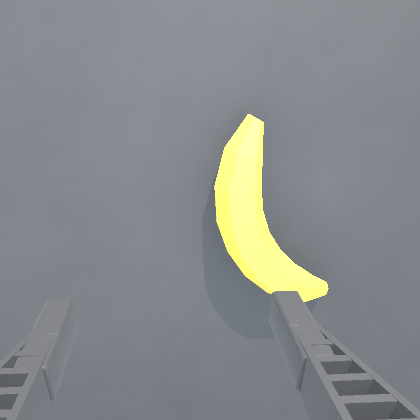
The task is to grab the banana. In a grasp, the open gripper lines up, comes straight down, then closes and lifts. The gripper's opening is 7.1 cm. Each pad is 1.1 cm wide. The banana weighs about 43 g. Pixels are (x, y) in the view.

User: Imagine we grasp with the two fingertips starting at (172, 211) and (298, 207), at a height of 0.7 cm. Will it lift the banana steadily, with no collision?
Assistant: Yes.
